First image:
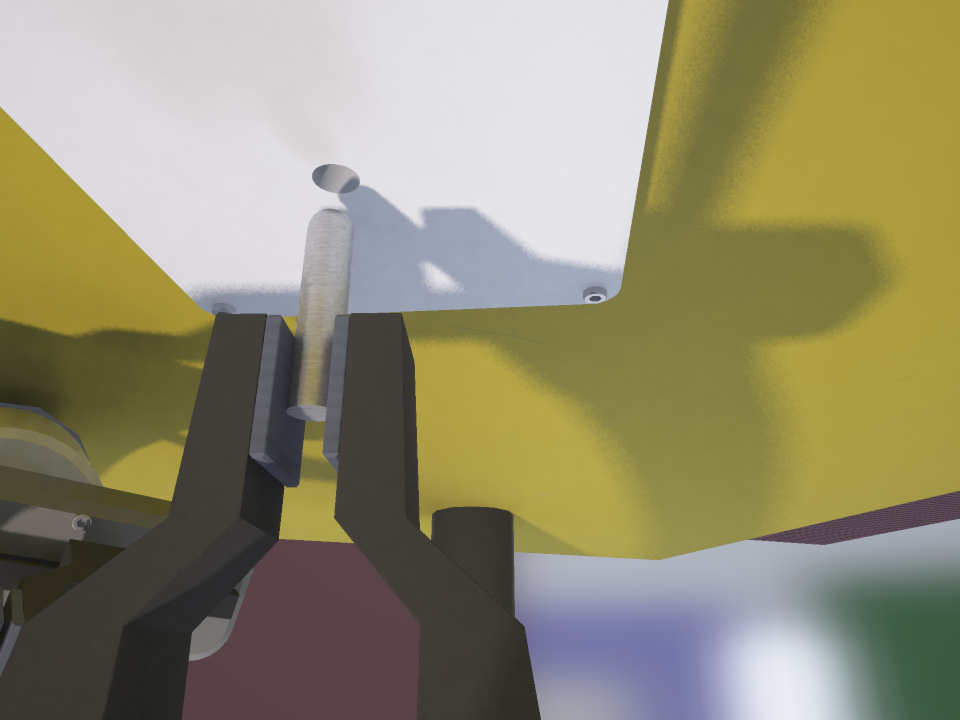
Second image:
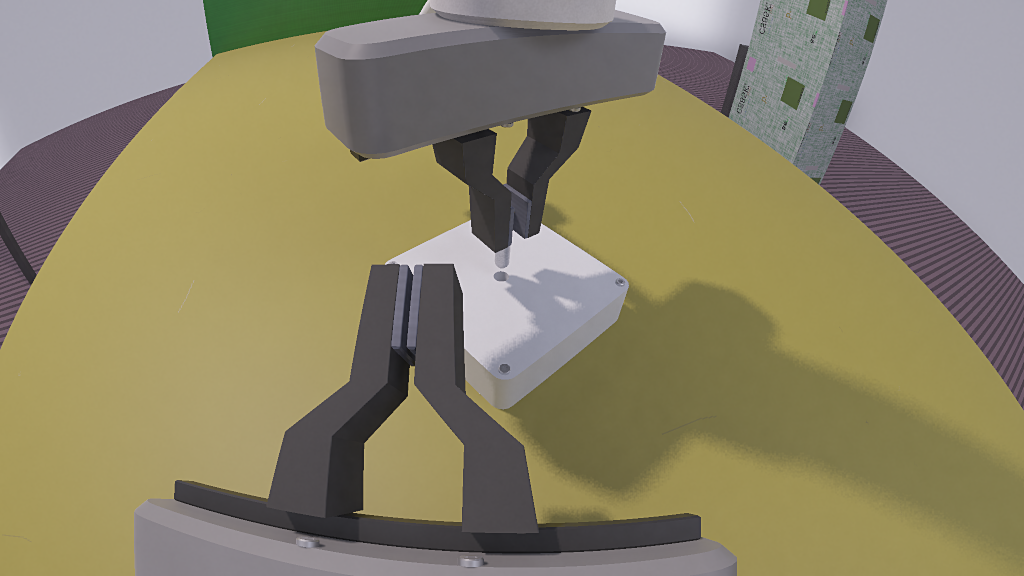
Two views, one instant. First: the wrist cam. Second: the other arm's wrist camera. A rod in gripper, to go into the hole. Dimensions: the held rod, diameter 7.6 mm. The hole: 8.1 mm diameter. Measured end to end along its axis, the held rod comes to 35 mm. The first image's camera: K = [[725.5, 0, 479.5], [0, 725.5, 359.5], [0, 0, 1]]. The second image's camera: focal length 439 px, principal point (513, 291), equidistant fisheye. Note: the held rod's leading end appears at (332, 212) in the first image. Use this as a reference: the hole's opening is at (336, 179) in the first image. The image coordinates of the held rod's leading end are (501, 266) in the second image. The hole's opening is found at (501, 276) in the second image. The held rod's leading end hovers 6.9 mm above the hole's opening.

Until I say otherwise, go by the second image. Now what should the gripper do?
It's lined up and straight, so slide it straight in.
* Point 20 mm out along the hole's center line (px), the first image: (325, 282)
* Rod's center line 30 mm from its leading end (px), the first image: (315, 381)
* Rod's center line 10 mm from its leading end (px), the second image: (502, 251)
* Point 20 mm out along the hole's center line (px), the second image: (503, 246)
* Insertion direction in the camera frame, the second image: [-0.06, 0.71, 0.70]
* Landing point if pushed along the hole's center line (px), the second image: (501, 276)
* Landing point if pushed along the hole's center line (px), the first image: (336, 178)
